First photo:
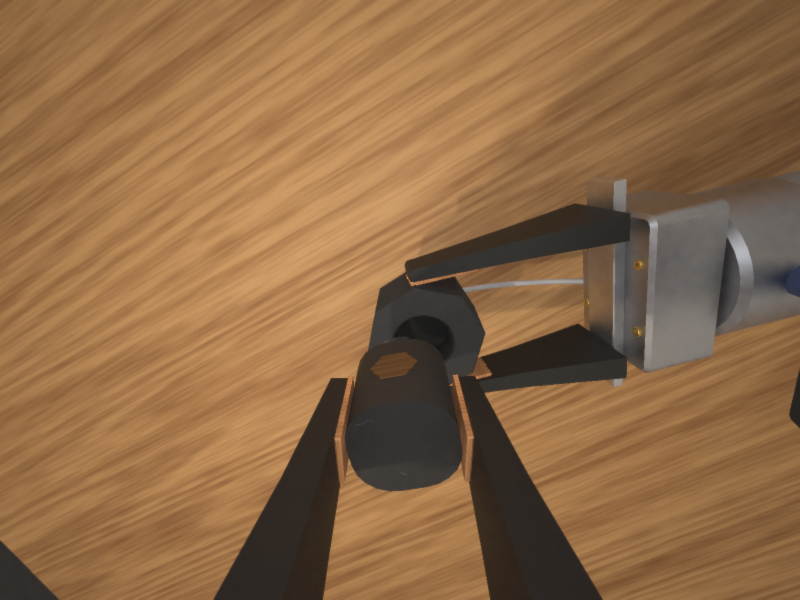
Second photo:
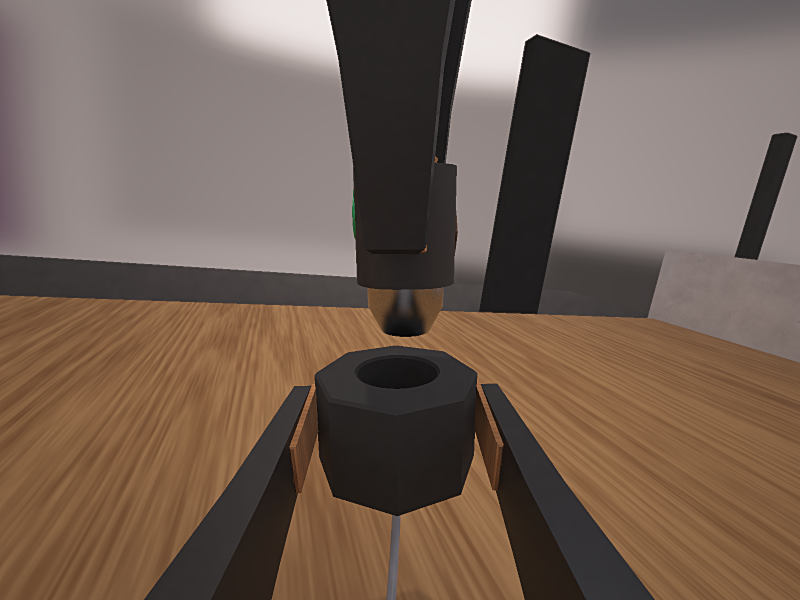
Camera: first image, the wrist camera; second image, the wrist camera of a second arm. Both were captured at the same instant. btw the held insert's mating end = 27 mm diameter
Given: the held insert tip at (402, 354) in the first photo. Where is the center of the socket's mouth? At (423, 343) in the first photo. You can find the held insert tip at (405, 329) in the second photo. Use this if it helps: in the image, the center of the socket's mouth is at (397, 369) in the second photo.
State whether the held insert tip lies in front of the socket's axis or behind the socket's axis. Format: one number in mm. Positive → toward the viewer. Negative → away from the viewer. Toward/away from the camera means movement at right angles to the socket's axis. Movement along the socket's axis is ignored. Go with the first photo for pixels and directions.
1.6
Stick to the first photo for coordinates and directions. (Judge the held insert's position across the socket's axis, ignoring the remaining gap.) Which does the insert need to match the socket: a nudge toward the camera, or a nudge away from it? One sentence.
It needs a nudge away from the camera.
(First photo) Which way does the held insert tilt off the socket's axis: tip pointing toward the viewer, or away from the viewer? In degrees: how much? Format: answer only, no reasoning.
0°
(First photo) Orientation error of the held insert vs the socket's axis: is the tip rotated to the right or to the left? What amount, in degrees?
Left, 1°
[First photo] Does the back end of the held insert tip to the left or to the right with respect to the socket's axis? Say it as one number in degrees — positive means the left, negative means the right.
-1
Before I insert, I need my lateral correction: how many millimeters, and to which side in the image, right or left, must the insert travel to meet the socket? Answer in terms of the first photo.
9.4 mm, right
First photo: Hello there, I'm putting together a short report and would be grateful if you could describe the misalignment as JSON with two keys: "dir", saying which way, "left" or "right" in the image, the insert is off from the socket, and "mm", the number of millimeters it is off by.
{"dir": "left", "mm": 9.4}
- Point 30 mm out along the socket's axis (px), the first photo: (426, 380)
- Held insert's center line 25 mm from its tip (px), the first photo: (403, 388)
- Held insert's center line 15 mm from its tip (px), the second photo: (405, 288)
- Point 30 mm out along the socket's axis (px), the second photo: (396, 285)
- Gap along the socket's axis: 12.2 mm
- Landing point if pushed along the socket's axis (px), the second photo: (405, 360)
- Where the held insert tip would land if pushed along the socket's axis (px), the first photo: (403, 341)
